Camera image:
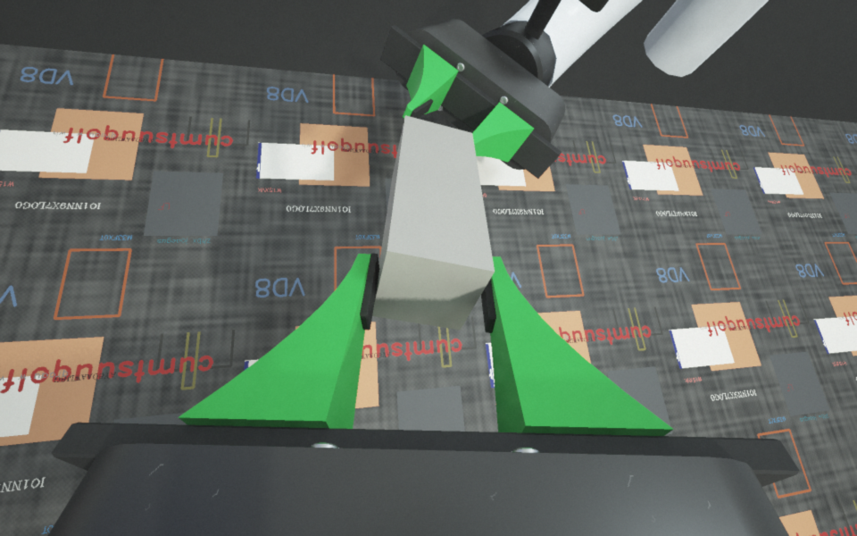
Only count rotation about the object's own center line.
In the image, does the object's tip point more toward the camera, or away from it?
Away

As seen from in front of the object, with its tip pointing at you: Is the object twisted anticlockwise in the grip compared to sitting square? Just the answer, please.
Yes

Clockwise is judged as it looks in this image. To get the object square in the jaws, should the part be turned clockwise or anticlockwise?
Anticlockwise
